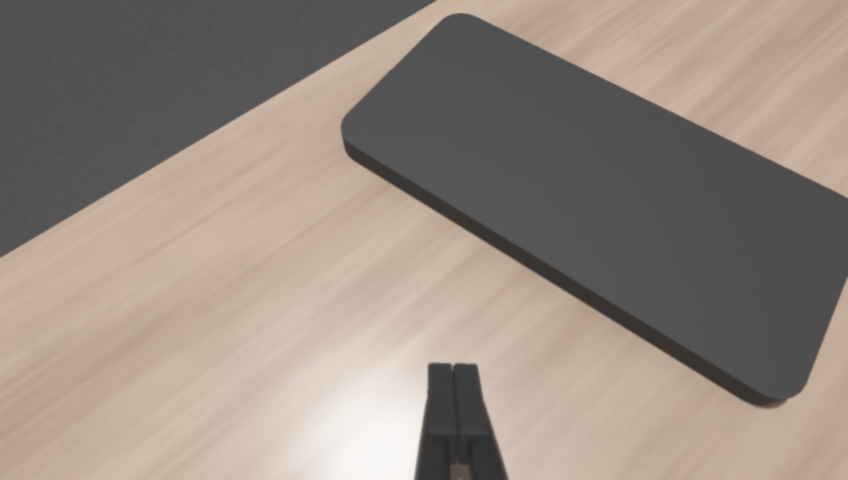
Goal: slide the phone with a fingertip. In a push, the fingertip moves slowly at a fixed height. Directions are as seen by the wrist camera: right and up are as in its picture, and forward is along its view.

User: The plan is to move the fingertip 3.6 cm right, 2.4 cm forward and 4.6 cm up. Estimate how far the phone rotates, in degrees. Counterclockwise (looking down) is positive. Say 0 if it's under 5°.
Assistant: 0
